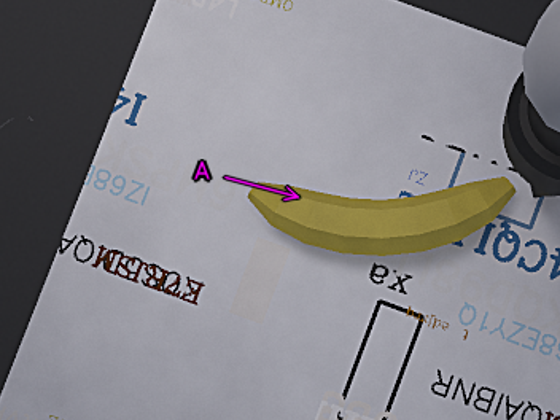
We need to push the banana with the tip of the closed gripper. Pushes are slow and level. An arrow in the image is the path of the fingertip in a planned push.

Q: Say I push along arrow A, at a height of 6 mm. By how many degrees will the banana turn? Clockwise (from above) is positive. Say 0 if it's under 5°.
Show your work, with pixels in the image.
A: The push goes from (225, 177) to (297, 196).
In the image, it goes mostly right.
The center of mass is at (382, 218).
The push's line passes through the center of mass.
Pushing right, through the center of mass, slides it with almost no turn.
Answer: 0
